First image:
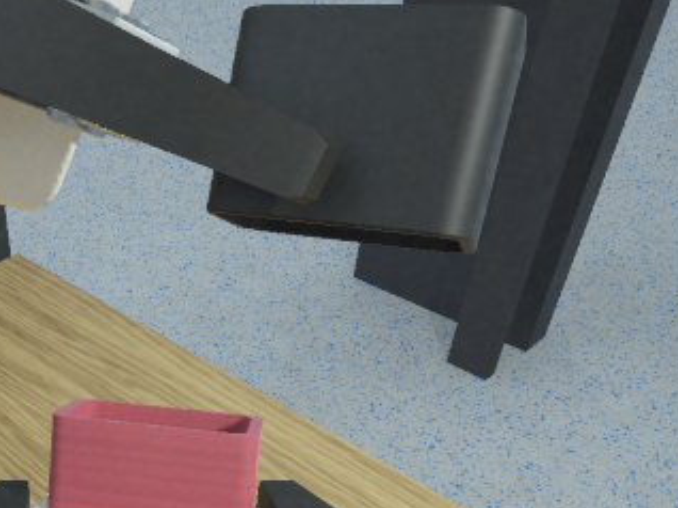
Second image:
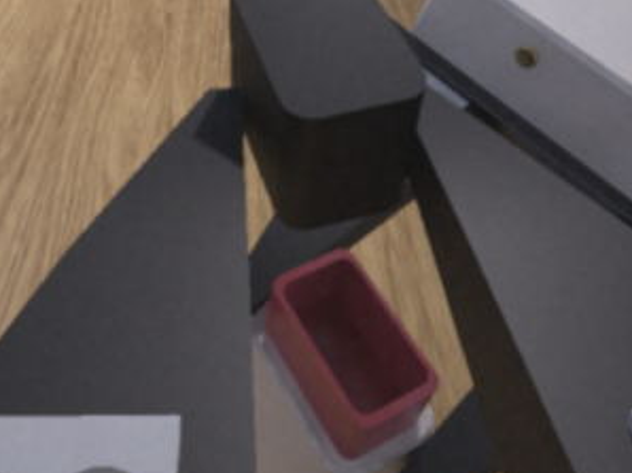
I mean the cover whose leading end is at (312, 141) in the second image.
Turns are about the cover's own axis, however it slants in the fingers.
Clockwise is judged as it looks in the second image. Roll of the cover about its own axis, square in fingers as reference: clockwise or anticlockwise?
Anticlockwise
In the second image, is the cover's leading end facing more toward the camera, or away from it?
Away
